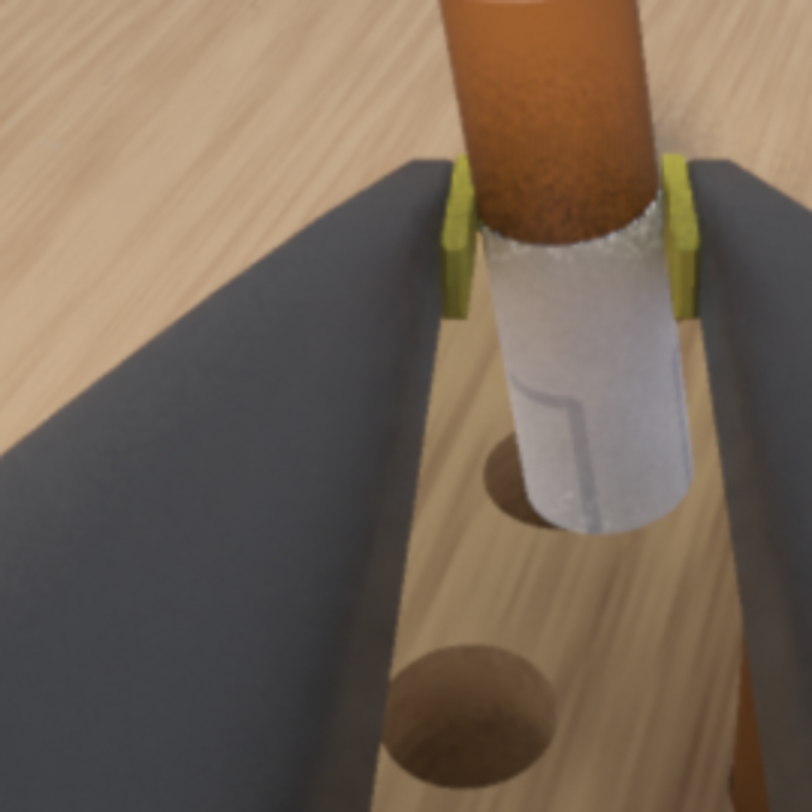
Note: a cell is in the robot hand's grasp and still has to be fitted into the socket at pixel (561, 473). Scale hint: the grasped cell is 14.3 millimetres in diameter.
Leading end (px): [610, 477]
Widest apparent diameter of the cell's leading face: 168 px
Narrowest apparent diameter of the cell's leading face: 113 px
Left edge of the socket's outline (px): [483, 473]
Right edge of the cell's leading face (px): [693, 470]
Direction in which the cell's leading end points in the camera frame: [0.12, 0.85, 0.52]
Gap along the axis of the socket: 11 mm
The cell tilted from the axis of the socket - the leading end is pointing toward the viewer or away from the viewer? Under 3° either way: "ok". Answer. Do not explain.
ok
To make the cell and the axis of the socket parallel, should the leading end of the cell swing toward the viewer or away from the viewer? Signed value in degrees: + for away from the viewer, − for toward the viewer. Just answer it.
1
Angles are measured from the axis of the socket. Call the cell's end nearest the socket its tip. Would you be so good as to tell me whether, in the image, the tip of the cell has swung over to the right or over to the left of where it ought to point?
It has swung 7° over to the right.
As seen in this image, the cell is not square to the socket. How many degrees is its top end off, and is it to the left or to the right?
7 degrees, to the left
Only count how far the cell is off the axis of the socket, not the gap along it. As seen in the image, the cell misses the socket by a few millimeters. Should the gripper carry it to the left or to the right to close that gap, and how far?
To the left, 4 mm
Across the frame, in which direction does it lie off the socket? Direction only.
right
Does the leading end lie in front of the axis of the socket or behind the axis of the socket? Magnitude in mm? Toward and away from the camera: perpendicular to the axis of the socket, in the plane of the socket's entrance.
13 mm in front
